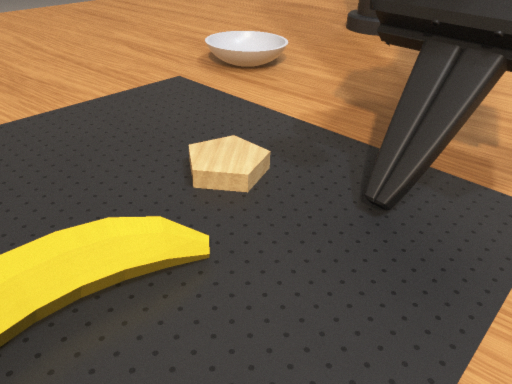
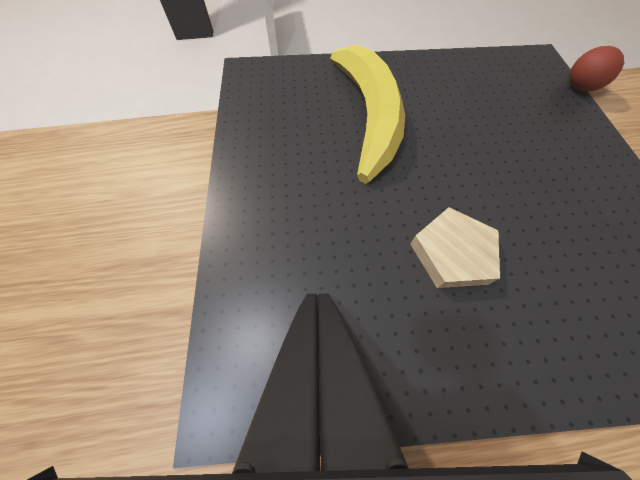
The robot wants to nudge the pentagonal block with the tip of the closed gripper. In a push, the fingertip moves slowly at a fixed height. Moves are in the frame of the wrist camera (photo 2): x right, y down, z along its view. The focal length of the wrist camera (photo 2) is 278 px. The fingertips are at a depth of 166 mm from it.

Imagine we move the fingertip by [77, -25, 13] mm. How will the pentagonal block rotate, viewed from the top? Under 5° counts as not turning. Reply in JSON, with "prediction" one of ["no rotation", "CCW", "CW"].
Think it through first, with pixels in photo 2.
The push goes from [317, 301] to [437, 258].
In photo 2, it goes mostly right.
The center of mass is at [456, 249].
The push's line passes through the center of mass.
Pushing right, through the center of mass, slides it with almost no turn.
Answer: {"prediction": "no rotation"}

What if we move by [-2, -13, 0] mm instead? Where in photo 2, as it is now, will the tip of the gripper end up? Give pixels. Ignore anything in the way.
[315, 280]
